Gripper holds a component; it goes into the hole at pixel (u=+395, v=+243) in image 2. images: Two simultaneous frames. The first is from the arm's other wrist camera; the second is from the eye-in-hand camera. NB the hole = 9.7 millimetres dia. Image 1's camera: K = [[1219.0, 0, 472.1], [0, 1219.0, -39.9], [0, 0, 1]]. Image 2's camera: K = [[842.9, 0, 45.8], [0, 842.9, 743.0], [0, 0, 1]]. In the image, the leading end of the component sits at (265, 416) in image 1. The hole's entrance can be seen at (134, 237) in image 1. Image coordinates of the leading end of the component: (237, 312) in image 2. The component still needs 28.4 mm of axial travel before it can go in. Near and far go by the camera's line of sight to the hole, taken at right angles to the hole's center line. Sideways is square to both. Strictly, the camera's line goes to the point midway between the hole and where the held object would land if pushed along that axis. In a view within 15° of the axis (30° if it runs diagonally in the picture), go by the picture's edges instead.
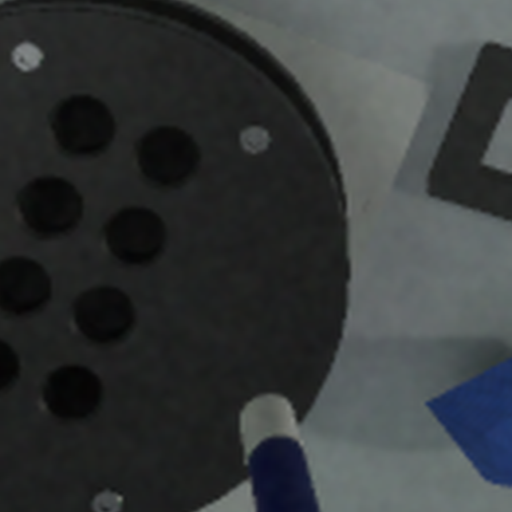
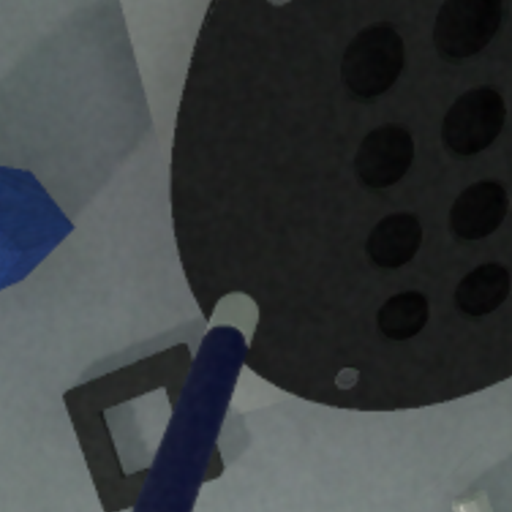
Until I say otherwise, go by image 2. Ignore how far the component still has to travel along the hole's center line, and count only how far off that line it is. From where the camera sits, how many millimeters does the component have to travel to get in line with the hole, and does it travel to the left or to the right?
29 mm, to the right
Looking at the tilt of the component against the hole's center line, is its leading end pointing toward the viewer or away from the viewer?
toward
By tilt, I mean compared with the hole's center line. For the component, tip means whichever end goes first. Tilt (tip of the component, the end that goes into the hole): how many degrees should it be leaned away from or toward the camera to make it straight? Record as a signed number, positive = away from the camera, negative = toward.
2°
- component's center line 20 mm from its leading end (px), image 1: (283, 491)
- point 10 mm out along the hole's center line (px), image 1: (124, 259)
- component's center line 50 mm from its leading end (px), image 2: (174, 478)
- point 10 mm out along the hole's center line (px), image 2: (401, 262)
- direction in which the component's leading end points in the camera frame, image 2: [0.31, -0.77, 0.55]
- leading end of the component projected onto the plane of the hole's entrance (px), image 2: (239, 254)
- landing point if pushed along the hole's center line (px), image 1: (274, 336)
